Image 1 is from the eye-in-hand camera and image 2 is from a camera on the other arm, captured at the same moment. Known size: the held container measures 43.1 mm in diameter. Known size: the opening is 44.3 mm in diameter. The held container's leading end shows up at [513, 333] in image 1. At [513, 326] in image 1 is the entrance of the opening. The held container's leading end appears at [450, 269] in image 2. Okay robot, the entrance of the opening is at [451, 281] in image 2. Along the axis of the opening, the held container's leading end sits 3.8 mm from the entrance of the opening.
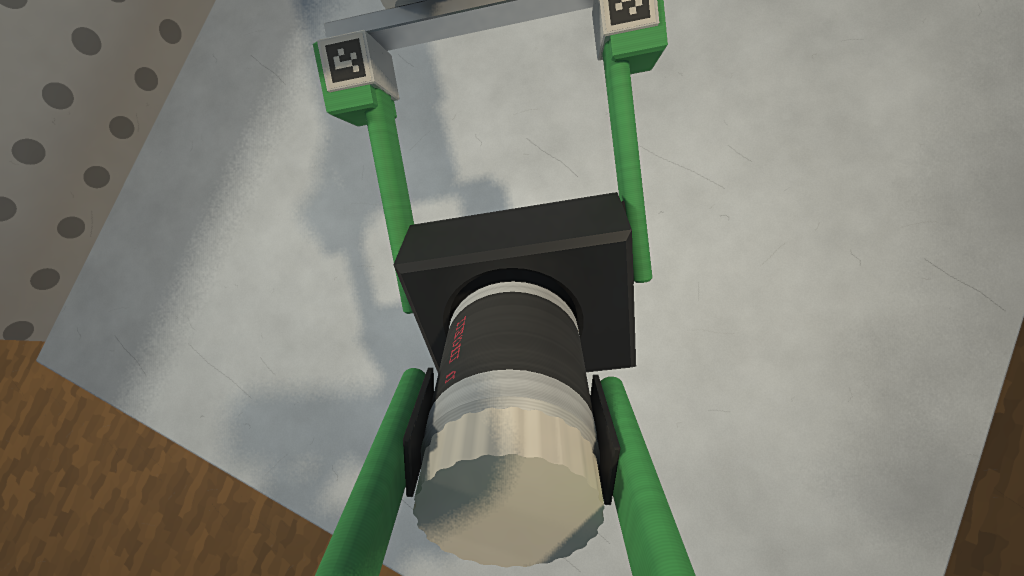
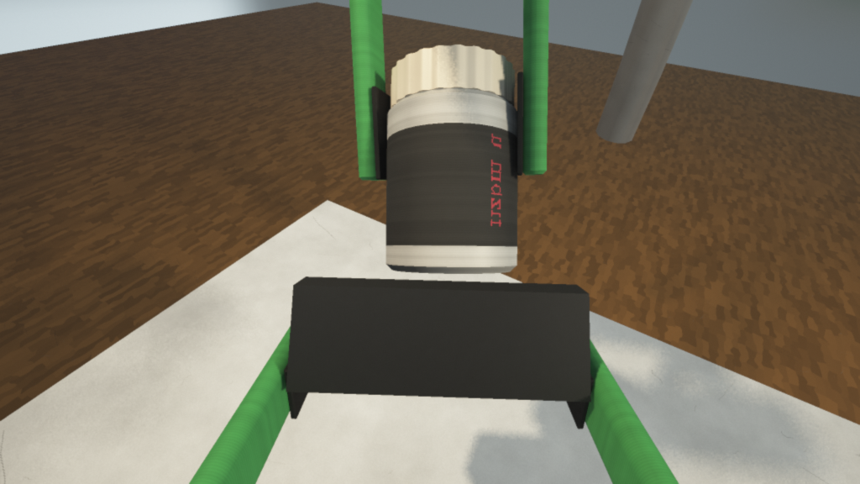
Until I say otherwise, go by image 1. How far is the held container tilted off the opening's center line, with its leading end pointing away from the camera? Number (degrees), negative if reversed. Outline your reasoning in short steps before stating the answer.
If it were straight, the held container would be seen about 43° from end-on
It's seen about 37° from end-on
Its tail end leans 43 - 37 = 6° nearer to the camera, so its leading end points further from the camera
Answer: +6
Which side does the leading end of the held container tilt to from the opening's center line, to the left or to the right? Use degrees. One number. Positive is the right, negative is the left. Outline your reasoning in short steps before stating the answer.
Leading end at [513, 333]
50 mm back along its center line: [510, 459]
If it were straight, that would be at [509, 470]
The difference has a component of 0.0 px to the right
At about 4.08 px/mm, that's 0.0 / 4.08 = 0.0 mm
Its tail end leans asin(0.0 / 50) = 0° that way
Answer: 0
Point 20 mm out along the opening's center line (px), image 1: [511, 369]
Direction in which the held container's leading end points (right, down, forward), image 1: [0.02, -0.52, 0.85]
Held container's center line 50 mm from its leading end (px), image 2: [451, 120]
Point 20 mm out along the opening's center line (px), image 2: [452, 221]
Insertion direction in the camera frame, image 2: [-0.03, 0.99, -0.11]
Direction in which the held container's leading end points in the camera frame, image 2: [-0.01, 1.00, -0.02]
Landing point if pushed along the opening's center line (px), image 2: [450, 281]
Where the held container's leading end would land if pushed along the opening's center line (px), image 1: [513, 326]
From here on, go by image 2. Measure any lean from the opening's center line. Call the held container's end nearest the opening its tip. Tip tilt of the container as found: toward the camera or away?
As found, the tip is tilted 5° away from the camera.
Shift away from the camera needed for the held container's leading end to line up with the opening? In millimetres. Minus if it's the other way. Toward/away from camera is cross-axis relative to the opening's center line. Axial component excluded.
0.0
